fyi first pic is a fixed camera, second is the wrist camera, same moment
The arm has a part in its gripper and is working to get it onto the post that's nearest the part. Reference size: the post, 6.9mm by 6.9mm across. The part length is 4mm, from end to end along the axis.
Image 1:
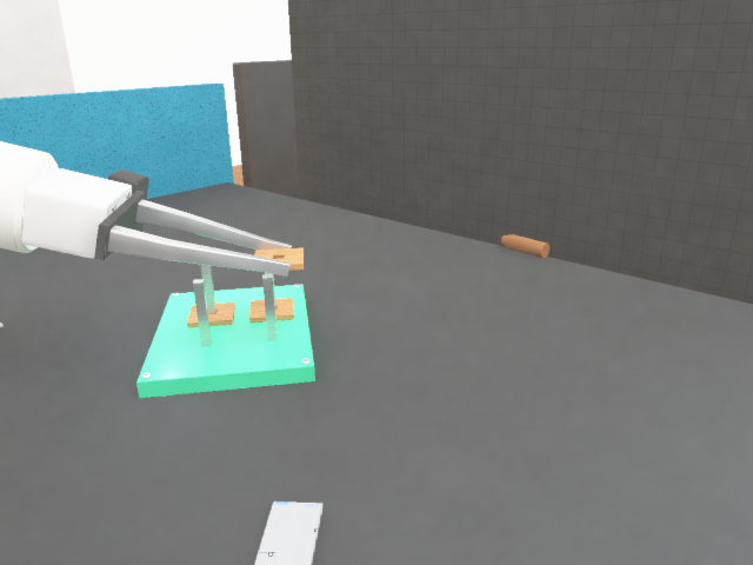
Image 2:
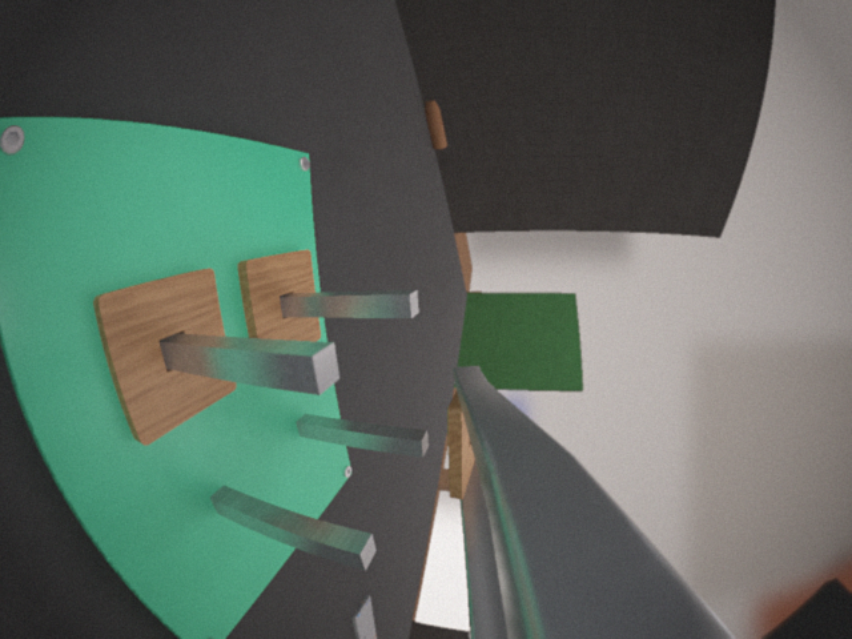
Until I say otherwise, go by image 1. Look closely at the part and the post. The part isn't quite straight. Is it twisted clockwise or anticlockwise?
clockwise

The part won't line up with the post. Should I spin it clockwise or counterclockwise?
Spin it 3° counterclockwise.

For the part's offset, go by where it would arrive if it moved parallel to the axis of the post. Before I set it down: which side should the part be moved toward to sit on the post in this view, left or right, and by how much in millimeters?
Left, 9 millimeters

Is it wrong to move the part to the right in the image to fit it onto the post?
Yes

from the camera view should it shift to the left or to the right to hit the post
to the left
